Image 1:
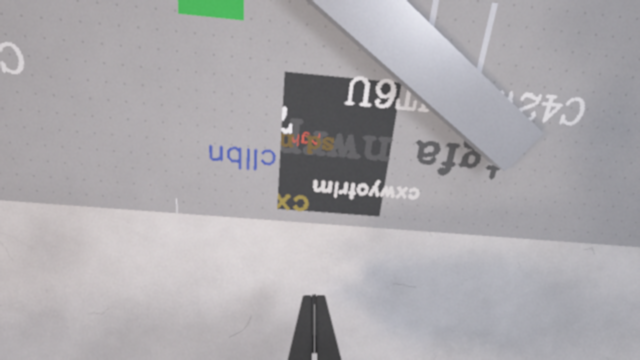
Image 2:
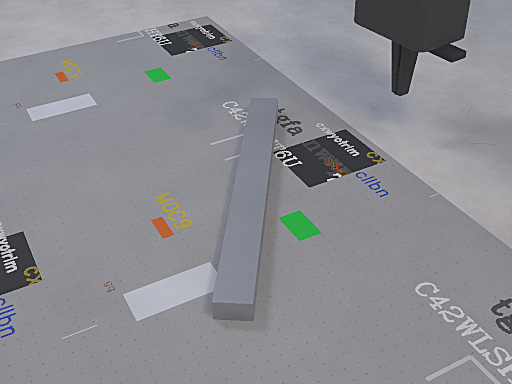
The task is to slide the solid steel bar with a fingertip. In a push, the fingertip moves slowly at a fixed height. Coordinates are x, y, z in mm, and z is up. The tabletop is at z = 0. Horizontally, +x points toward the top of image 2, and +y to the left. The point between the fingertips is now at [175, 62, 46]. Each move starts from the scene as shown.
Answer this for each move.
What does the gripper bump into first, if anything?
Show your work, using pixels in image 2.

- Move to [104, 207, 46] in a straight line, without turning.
Path of the gripper's tip: [399, 93] to [225, 141]
Height above the table: 46 mm to 46 mm
Nothing is in the way.
Answer: Nothing

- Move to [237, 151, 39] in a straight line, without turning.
Path of the gripper's tip: [399, 93] to [291, 71]
Height above the table: 46 mm to 39 mm
Nothing is in the way.
Answer: Nothing
